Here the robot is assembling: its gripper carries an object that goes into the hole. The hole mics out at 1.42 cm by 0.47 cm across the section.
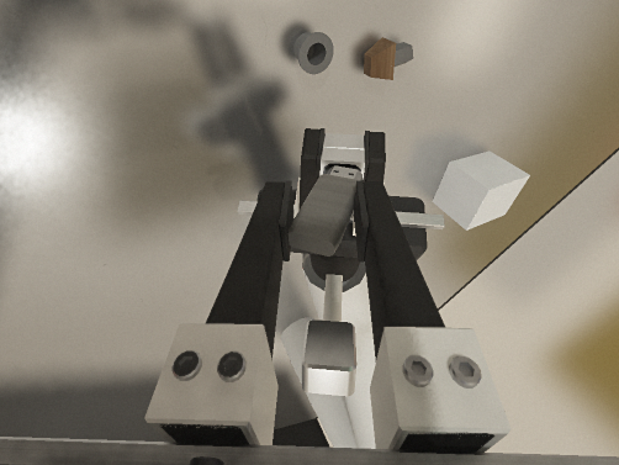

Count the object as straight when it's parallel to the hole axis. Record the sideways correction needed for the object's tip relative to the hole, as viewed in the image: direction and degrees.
Left, 13.8°

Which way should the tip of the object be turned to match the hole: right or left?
Left

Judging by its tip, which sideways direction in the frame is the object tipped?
Right

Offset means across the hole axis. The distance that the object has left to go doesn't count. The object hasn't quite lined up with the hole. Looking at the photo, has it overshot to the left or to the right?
It has overshot to the right.
